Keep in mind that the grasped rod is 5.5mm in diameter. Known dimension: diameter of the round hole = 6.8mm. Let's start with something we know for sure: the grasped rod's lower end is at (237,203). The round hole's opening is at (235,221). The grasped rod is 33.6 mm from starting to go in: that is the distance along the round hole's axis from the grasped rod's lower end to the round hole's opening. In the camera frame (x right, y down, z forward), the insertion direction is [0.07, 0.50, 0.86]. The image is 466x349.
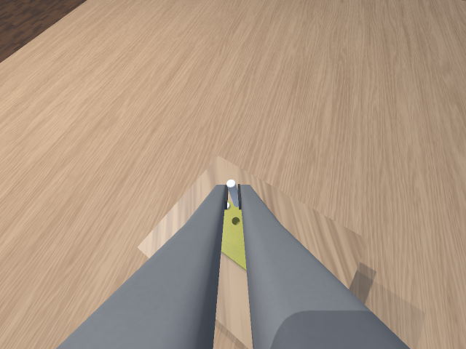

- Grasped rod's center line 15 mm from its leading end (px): (234,194)
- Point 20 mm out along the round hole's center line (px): (234,212)
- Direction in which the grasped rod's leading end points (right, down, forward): [0.14, 0.53, 0.84]
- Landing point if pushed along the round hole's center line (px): (239,219)

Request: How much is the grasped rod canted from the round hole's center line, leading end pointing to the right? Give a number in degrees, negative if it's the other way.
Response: 4

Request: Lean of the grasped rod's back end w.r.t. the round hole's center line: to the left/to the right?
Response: Left

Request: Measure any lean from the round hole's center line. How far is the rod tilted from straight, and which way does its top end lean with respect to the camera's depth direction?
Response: 3 degrees, top end away from the camera

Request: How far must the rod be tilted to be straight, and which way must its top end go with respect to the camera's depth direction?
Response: 3 degrees, top end toward the camera
